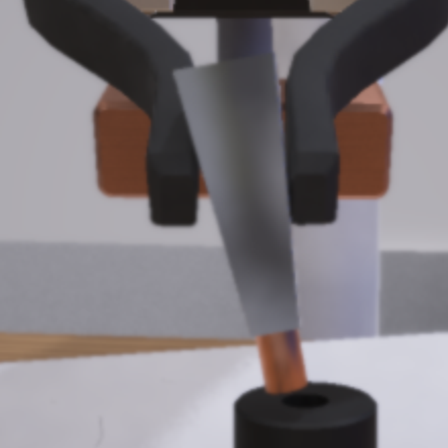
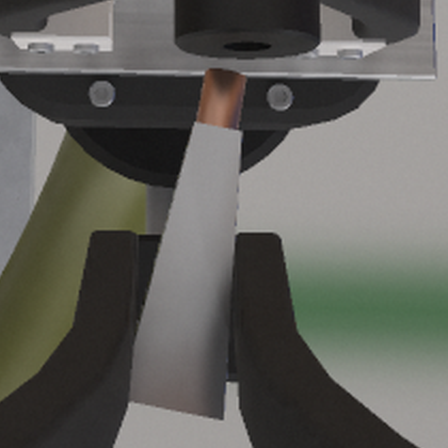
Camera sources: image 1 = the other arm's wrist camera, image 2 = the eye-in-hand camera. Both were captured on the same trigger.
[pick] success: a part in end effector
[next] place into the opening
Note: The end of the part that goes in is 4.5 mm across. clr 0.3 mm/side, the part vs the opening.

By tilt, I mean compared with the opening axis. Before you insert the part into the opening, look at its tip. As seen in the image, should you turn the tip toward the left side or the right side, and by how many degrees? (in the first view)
The left side, 10 degrees
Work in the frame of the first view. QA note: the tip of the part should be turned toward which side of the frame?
Left
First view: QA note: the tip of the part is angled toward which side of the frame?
Right
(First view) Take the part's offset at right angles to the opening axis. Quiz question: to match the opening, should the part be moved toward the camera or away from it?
Away from it
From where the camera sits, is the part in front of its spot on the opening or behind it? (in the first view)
in front
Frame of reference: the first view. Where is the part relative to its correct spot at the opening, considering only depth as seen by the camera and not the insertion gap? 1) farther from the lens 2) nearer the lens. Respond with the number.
2
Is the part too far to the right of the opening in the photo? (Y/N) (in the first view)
N
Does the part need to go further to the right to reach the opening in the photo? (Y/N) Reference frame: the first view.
Y
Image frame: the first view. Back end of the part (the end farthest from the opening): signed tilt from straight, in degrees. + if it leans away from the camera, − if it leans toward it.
3°
